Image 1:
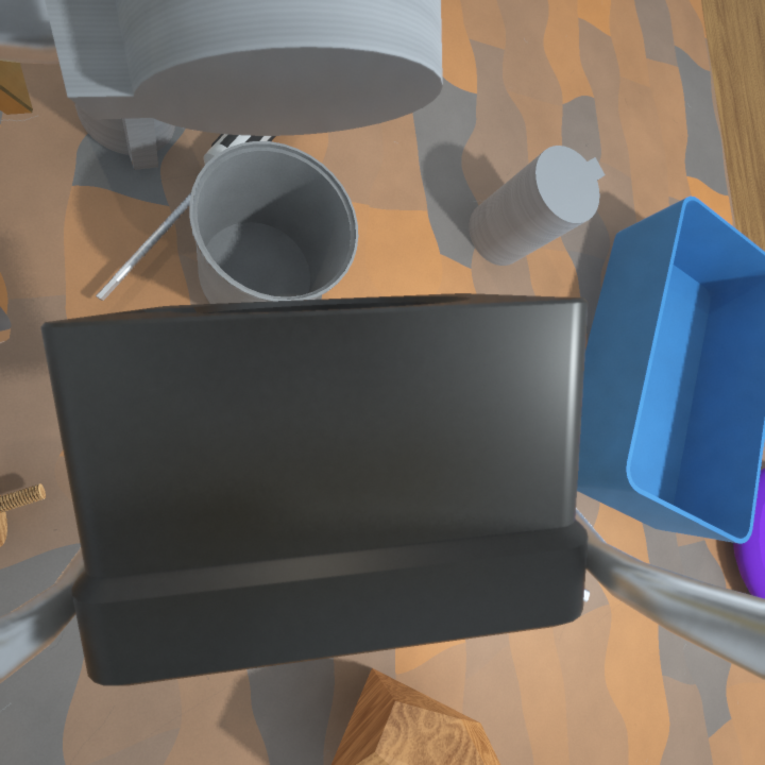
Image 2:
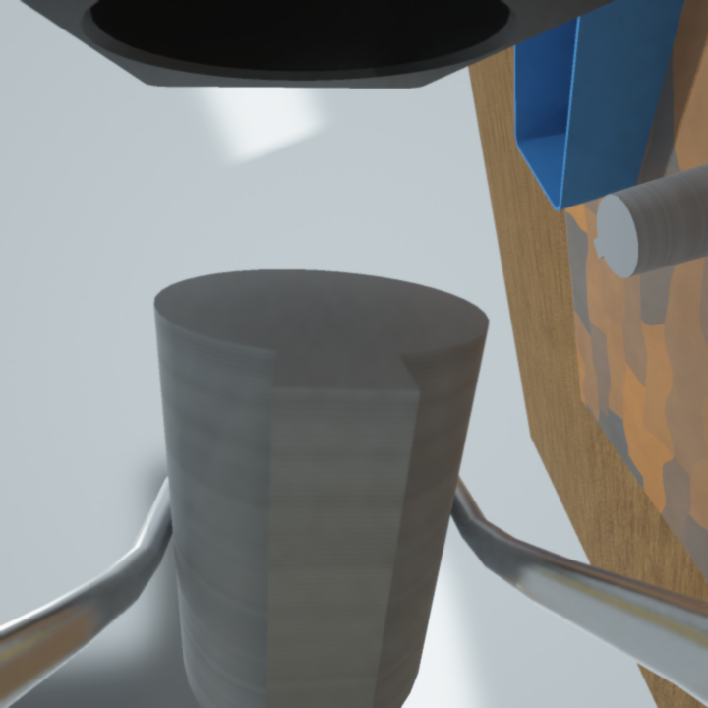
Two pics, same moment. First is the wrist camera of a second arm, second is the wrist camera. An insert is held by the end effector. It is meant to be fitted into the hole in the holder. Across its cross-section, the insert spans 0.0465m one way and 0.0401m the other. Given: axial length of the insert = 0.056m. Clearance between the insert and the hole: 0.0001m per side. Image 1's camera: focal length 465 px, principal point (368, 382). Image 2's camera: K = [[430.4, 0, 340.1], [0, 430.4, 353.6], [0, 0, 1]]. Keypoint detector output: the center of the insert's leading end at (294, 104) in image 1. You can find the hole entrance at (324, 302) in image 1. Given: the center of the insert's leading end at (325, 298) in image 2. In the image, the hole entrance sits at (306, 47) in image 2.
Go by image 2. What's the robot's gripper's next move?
Tilt the insert's rear end 5.2° to the right and 3.4° further from the camera, pivoting on its leading end. Roll it 4.6° clockwise, as seen from its rear end. Shift the insert 1.1 mm to the left and 2.5 mm further from the camera. Then slide it straight in.
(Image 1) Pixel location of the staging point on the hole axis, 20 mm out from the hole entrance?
(316, 156)
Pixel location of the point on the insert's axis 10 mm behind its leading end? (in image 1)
(284, 17)
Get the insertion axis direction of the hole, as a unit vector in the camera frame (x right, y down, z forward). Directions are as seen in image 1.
[0.04, 0.98, 0.21]
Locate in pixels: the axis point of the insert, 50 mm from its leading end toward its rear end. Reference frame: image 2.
(307, 589)
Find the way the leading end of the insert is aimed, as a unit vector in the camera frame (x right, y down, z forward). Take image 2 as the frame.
[0.07, -0.93, -0.35]
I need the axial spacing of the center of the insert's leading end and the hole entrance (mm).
26.9 mm
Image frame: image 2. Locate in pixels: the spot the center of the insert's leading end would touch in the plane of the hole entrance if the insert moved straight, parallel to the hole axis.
(317, 41)
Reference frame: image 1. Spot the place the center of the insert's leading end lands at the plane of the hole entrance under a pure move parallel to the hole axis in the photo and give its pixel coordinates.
(306, 303)
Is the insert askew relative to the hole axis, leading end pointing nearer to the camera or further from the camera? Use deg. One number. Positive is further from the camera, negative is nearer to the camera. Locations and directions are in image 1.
5.6
